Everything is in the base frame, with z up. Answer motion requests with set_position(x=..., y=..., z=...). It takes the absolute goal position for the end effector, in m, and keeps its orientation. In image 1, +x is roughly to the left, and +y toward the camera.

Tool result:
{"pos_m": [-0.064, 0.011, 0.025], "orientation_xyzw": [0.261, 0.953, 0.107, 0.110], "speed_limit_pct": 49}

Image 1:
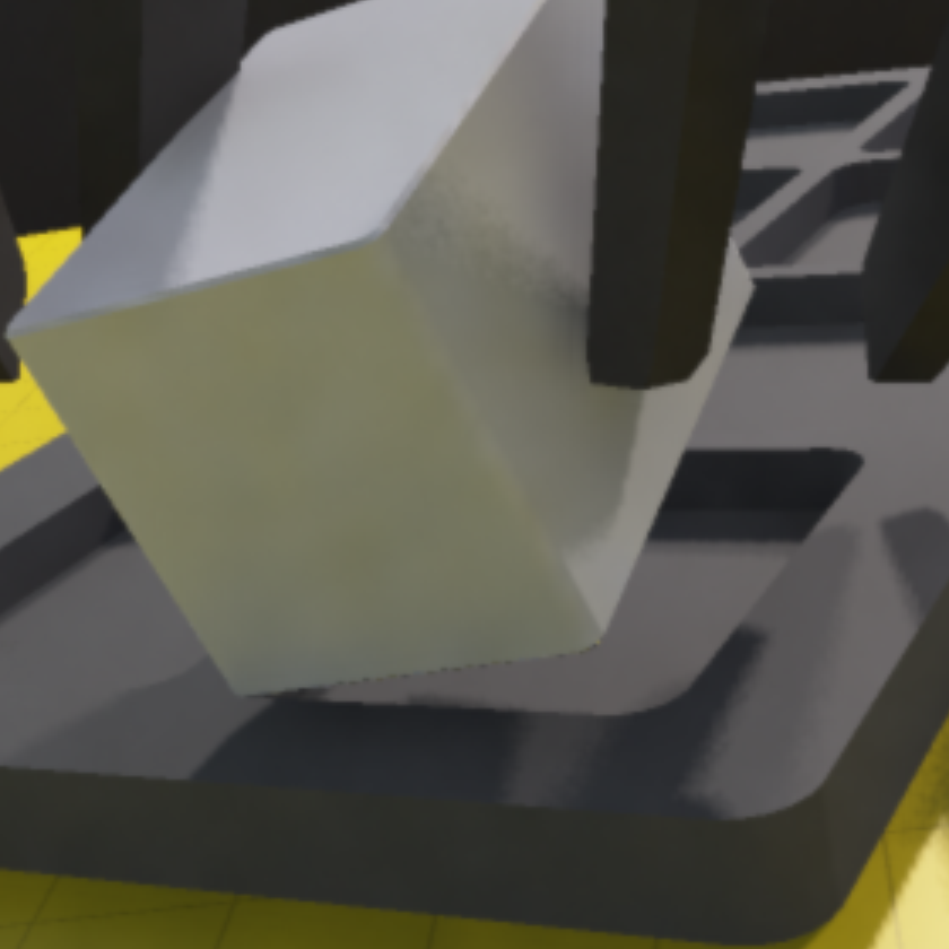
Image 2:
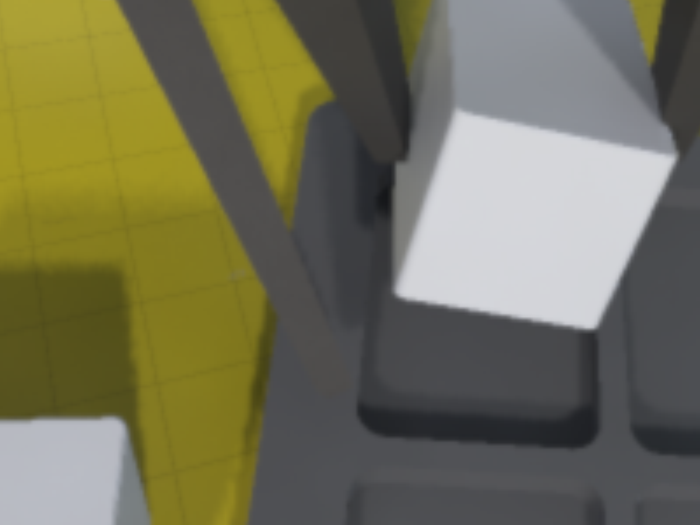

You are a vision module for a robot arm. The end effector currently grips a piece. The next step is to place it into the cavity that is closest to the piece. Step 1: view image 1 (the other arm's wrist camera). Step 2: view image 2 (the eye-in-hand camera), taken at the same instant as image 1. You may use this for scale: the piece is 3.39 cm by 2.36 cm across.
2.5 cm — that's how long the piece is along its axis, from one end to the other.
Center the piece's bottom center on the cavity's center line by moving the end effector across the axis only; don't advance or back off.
set_position(x=-0.067, y=0.005, z=0.025)
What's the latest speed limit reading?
49%
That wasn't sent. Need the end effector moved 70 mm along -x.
set_position(x=-0.134, y=0.011, z=0.025)
